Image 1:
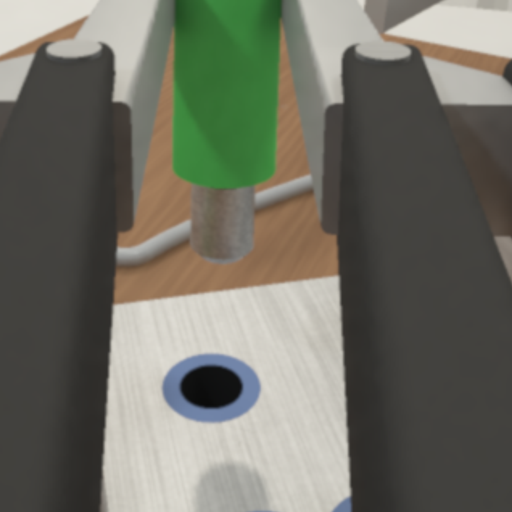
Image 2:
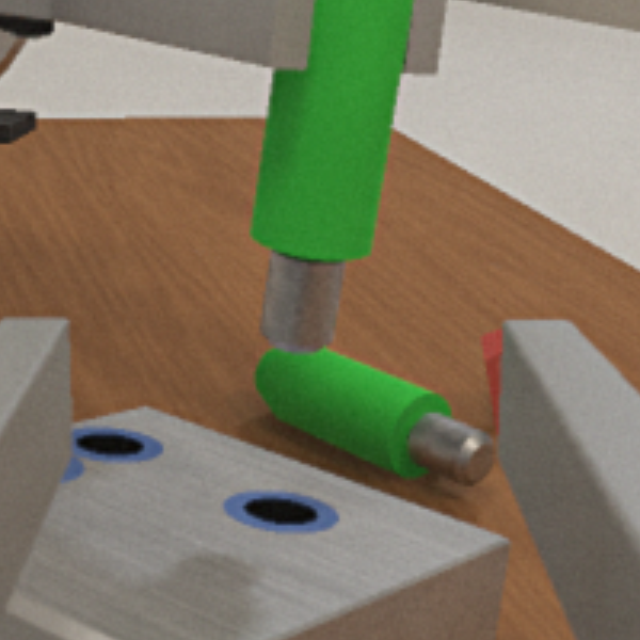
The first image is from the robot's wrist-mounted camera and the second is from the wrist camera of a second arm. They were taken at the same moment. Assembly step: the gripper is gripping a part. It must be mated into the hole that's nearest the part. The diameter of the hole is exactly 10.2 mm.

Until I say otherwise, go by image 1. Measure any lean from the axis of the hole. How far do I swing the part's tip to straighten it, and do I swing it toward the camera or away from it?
4°, away from the camera

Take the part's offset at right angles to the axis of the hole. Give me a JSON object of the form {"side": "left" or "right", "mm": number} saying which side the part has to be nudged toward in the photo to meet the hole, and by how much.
{"side": "left", "mm": 1.6}
